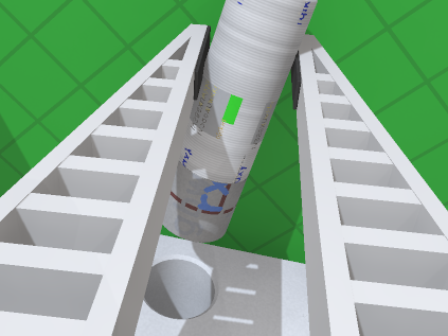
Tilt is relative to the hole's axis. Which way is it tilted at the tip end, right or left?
left
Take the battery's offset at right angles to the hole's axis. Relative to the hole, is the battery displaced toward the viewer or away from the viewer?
Away from the viewer
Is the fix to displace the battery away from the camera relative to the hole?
No
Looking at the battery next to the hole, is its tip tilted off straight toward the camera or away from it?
Its tip is tilted off toward the camera.
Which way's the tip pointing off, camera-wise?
Toward the camera.
